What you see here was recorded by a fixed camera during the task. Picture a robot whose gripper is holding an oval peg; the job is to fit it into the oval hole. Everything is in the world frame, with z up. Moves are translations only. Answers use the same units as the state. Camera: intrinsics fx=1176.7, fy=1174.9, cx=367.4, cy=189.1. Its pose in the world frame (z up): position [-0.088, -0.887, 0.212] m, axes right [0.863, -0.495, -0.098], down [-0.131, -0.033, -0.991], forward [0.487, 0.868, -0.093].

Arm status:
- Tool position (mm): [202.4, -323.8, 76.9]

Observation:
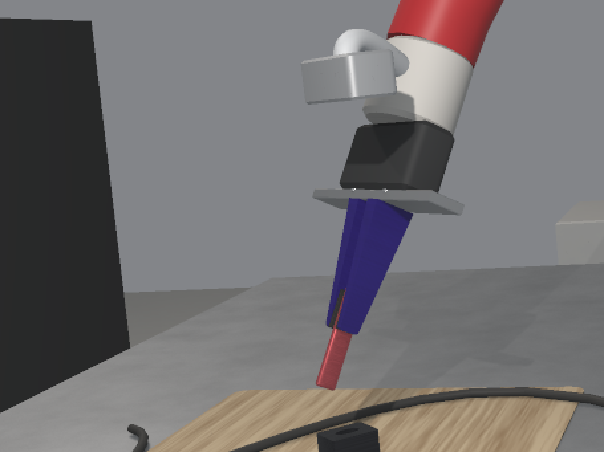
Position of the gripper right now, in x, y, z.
[202.4, -323.8, 76.9]
